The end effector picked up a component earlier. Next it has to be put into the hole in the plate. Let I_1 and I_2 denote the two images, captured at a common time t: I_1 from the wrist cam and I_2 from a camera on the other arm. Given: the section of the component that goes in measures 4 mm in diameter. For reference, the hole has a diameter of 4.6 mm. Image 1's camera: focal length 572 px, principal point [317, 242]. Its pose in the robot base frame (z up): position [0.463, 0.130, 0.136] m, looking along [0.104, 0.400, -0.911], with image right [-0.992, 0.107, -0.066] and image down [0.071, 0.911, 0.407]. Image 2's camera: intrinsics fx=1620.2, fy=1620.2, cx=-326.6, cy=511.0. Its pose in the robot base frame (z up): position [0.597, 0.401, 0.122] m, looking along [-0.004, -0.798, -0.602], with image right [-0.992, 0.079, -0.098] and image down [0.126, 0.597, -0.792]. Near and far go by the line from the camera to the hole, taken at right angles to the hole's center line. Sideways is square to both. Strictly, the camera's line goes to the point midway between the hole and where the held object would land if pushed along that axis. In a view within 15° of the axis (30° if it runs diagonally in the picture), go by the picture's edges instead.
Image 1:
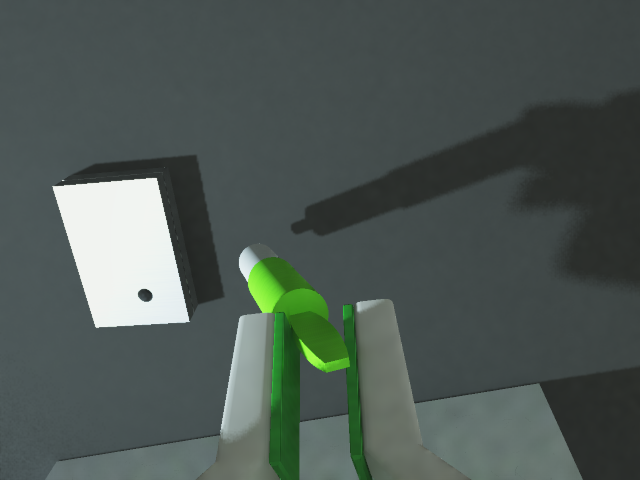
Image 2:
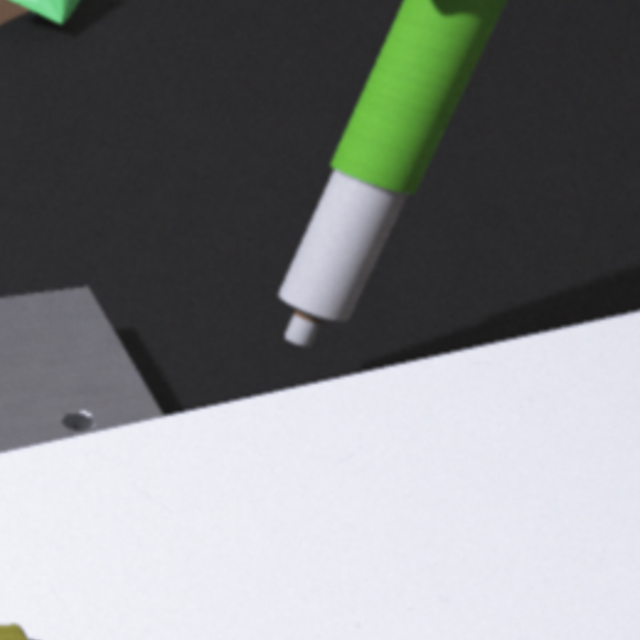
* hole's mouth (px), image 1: [145, 295]
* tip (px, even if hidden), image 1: [253, 257]
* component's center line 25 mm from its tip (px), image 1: [271, 280]
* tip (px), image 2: [297, 341]
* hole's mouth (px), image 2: [78, 421]
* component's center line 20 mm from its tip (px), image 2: [355, 215]
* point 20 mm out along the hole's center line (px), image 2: [85, 301]
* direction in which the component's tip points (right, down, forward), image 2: [-0.26, 0.87, 0.43]
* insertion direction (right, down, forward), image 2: [0.10, 0.79, 0.60]
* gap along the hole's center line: 2 mm
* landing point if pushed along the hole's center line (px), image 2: [296, 350]
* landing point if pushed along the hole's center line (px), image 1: [254, 254]
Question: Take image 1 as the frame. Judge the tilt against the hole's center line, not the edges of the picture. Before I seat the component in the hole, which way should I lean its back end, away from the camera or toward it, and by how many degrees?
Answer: Away from the camera, by 20 degrees.
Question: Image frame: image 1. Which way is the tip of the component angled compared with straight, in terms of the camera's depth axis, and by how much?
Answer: Away from the camera, 20°
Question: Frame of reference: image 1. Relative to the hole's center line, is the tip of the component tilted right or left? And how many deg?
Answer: left, 12 degrees
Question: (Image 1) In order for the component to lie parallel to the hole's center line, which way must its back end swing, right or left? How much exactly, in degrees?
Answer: left, 12 degrees
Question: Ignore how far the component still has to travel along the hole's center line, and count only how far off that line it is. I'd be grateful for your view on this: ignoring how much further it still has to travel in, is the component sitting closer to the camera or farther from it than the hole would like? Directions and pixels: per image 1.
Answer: closer
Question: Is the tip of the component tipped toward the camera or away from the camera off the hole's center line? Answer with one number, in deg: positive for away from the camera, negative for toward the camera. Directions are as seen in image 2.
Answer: -17
